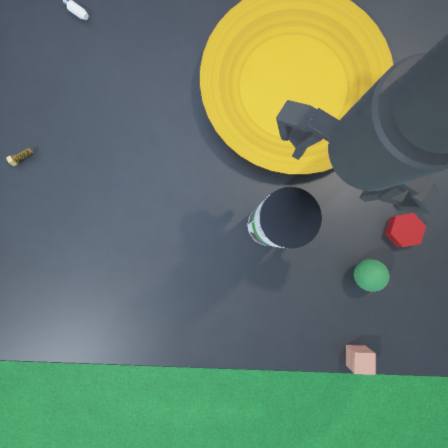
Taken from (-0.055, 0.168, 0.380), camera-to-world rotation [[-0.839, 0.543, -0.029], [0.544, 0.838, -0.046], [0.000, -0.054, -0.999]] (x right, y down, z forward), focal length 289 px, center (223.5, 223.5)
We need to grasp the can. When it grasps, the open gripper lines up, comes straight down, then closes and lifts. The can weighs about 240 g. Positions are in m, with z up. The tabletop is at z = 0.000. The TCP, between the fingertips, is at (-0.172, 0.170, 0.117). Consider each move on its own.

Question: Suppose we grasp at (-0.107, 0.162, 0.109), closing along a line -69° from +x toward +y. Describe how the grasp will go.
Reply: A finger hits the can on the way in.

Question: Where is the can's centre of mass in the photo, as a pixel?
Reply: (276, 222)

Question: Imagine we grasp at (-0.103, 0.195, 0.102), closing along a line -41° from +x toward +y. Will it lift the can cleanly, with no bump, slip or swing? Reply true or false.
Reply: true

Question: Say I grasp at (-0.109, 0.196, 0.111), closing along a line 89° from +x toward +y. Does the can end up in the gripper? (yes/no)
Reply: no
